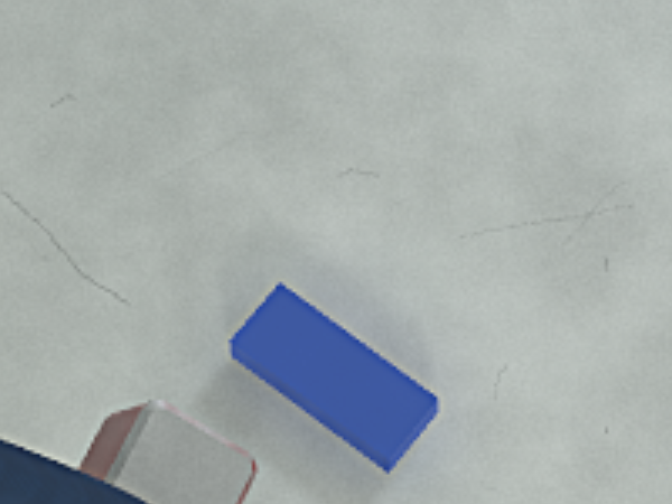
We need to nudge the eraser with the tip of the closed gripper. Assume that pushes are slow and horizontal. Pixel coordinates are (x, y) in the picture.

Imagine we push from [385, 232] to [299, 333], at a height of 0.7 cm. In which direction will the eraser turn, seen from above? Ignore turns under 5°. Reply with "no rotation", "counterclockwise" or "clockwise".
counterclockwise
